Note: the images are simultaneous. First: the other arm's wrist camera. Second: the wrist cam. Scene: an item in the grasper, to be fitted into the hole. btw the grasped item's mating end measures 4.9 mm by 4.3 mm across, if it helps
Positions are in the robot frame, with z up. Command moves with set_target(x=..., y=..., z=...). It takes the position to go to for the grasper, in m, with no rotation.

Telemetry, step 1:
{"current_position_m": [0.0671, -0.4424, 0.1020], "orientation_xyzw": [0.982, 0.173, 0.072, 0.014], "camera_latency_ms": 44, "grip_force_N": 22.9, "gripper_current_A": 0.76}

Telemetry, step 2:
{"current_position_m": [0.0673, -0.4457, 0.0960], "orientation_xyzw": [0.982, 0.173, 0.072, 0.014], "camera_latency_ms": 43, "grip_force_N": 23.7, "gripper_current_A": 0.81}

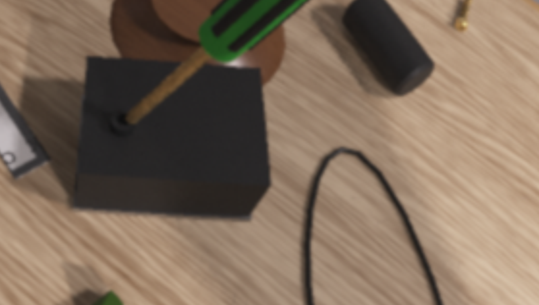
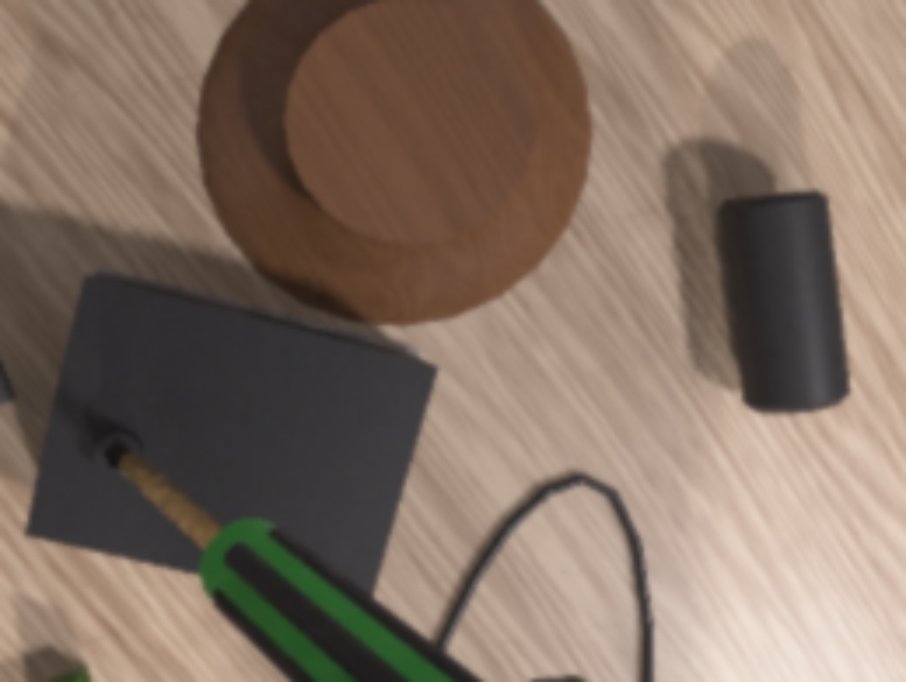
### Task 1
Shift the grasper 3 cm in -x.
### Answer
set_target(x=0.0373, y=-0.4457, z=0.0960)
